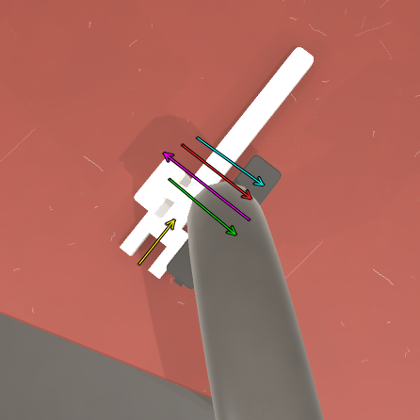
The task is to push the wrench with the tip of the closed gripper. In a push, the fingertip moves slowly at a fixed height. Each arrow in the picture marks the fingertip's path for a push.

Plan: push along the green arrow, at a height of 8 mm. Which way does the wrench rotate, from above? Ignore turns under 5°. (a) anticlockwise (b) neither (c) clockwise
a
